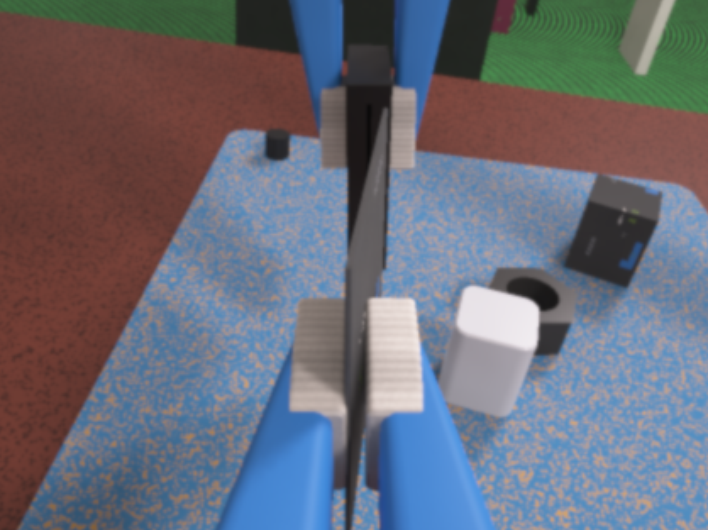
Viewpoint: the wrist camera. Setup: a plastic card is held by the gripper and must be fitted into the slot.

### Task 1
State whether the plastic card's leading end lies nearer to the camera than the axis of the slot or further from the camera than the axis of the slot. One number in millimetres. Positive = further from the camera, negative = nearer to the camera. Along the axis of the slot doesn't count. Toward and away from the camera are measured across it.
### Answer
-9.4

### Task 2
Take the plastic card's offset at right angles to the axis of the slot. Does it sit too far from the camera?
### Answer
No.

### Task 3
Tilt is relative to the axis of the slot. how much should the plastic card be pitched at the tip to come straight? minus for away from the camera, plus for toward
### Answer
+7.6°

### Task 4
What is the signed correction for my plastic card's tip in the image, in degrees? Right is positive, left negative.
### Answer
-5.1°

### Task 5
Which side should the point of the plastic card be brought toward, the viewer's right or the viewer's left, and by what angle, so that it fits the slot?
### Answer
The viewer's left, 5.1°

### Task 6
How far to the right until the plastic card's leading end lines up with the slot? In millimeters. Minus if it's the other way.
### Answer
-4.1

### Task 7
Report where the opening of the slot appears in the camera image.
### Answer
(368, 186)

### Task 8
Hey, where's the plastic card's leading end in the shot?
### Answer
(382, 206)

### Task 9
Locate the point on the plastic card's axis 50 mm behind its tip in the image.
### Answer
(367, 301)

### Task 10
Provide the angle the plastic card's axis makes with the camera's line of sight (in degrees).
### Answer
22.8 degrees

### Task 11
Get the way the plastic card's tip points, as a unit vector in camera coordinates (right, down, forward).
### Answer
[0.10, -0.46, 0.88]

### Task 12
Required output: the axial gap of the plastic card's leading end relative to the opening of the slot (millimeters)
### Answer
29.8 mm

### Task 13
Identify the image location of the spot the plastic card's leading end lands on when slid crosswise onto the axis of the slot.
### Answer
(369, 236)

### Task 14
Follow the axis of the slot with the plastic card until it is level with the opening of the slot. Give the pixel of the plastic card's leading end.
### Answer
(379, 158)

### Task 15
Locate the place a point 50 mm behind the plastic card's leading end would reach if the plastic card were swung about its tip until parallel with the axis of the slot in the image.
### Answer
(390, 327)
